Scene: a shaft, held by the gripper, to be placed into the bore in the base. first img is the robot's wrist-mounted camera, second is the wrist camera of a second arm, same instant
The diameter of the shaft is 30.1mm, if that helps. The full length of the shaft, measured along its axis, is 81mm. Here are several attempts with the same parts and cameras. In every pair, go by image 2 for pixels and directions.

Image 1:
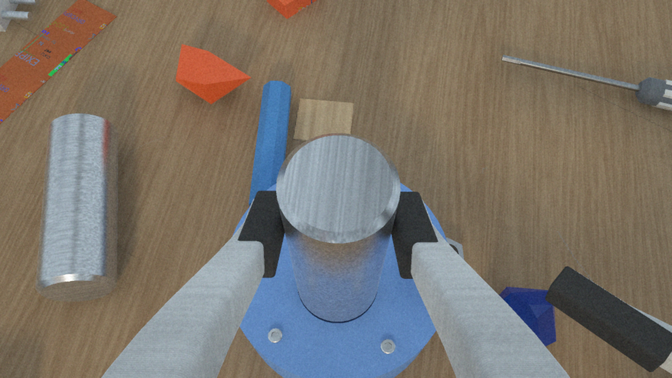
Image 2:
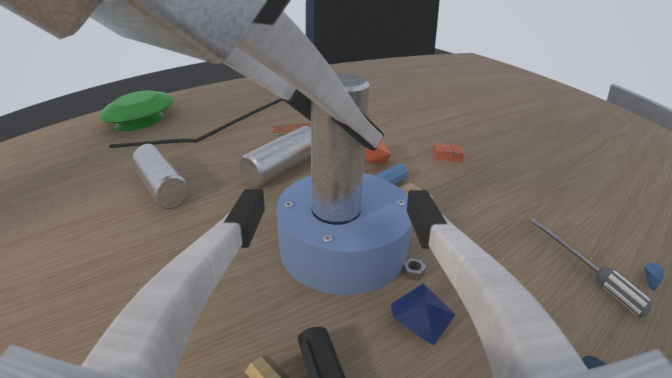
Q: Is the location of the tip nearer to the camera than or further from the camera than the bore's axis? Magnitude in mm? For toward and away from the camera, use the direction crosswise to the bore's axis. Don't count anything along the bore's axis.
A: 0 mm

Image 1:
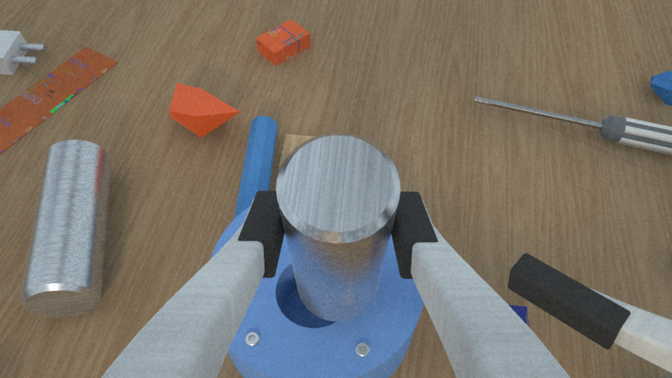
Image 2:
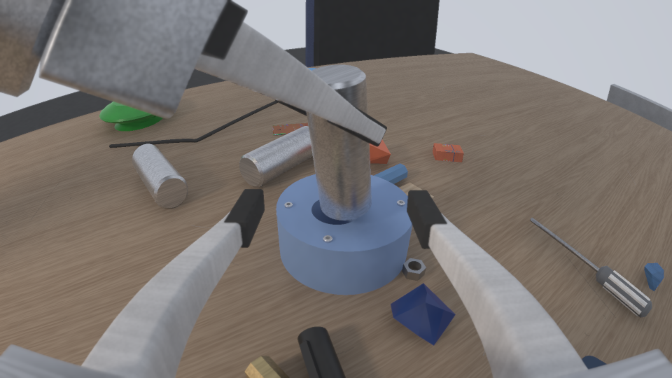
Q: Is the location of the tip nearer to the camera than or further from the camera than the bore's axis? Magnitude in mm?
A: 6 mm nearer

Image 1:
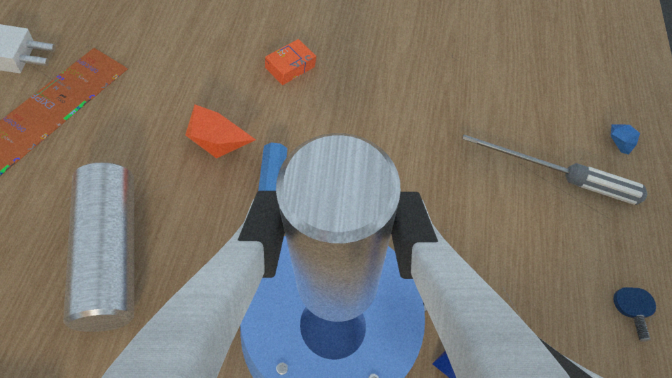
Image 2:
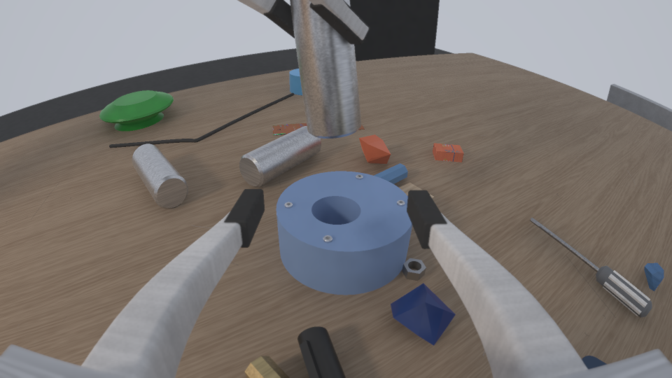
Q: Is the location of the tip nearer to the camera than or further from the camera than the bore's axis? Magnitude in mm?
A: 5 mm further

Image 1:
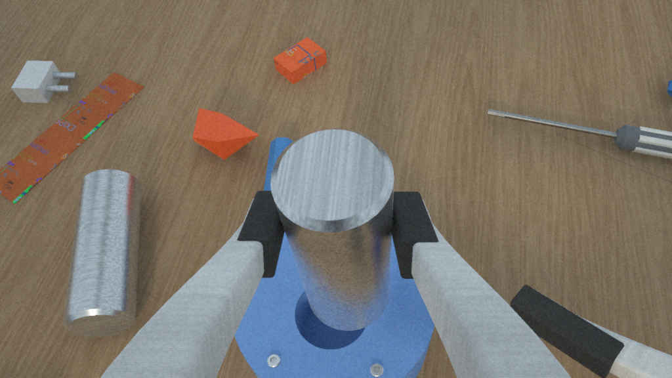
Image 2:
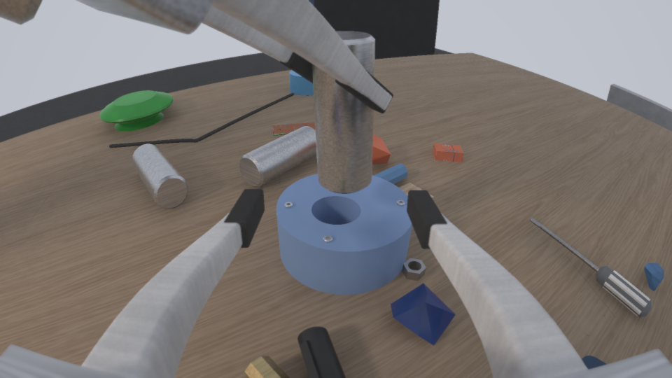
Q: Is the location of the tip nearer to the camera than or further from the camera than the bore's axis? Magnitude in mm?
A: 7 mm nearer

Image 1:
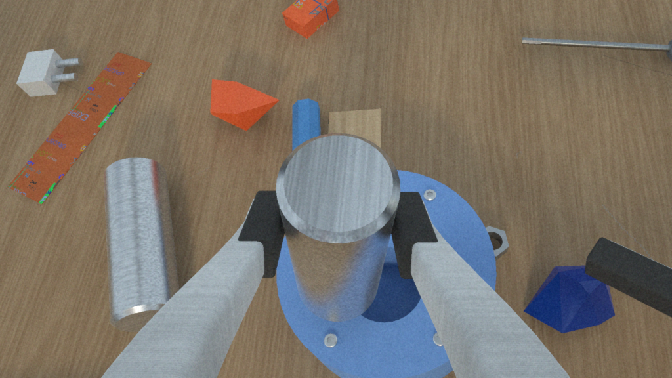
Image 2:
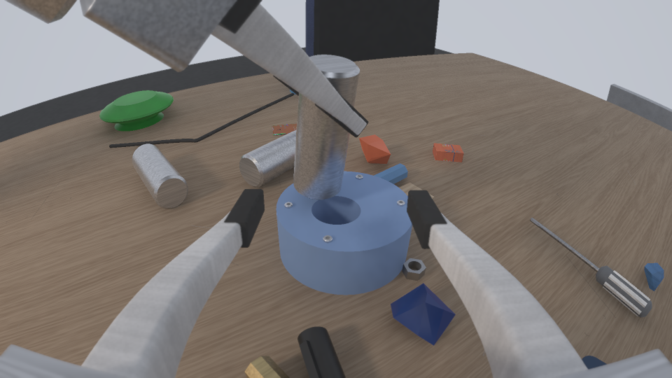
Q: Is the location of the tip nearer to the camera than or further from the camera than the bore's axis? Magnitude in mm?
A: 12 mm further
